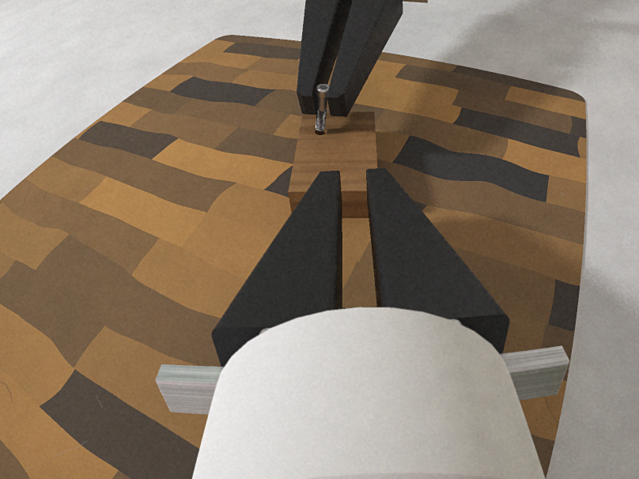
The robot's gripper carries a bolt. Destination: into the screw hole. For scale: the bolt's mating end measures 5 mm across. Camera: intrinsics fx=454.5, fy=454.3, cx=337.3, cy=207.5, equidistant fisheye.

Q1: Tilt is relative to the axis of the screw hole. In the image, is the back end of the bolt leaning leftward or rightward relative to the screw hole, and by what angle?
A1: Rightward, 8.0°
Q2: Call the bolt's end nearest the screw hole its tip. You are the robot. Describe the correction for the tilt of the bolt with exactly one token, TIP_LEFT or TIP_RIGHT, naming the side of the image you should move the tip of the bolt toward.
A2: TIP_RIGHT
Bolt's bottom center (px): [320, 128]
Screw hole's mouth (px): [320, 131]
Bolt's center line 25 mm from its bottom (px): [323, 87]
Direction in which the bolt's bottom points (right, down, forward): [-0.09, 0.71, 0.70]
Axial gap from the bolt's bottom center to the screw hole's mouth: 2.6 mm
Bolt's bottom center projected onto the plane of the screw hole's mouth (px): [320, 132]
